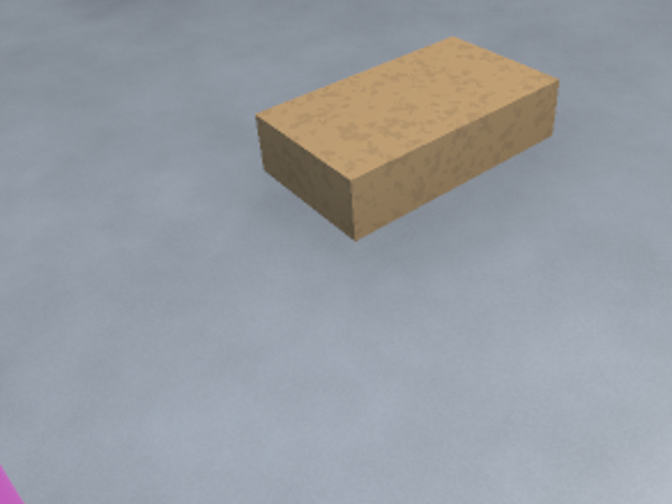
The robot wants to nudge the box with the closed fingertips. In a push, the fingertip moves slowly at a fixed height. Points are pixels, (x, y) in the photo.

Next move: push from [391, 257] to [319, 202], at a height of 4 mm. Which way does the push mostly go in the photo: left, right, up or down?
left

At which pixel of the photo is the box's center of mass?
[410, 125]

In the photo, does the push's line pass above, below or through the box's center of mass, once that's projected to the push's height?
Below it

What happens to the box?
It slides, and turns clockwise by about 25° (seen from above).
